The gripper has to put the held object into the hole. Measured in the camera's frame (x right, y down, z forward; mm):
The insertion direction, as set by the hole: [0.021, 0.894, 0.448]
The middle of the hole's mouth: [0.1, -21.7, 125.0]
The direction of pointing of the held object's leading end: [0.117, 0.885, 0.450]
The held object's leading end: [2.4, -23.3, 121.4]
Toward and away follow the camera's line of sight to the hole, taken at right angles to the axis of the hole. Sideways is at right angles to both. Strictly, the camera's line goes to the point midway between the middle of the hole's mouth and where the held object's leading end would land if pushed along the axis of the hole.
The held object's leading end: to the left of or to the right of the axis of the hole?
right
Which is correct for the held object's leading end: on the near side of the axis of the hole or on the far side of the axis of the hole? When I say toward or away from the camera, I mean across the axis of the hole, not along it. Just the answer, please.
near side
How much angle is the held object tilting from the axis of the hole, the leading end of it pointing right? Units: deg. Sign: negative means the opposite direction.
+6
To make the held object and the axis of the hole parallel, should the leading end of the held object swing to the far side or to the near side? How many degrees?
0 deg
